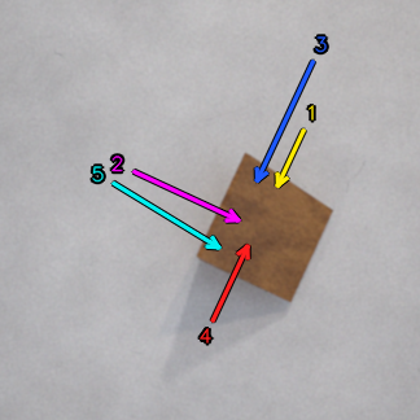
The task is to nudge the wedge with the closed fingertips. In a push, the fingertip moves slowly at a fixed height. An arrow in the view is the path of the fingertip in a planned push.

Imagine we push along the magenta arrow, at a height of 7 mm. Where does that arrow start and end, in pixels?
From [134, 171] to [238, 220]

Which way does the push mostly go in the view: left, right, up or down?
right

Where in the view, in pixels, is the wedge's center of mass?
[255, 227]

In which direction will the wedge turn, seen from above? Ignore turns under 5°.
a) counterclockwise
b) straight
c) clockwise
b
